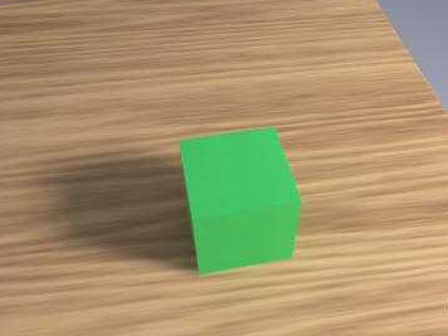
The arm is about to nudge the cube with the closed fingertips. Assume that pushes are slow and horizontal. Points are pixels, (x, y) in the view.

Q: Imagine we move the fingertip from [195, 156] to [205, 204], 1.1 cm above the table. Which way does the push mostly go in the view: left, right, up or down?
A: down

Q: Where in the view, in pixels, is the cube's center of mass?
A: [236, 200]

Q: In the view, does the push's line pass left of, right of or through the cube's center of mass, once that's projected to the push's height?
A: Left of it

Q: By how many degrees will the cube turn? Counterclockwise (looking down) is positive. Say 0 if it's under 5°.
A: 25
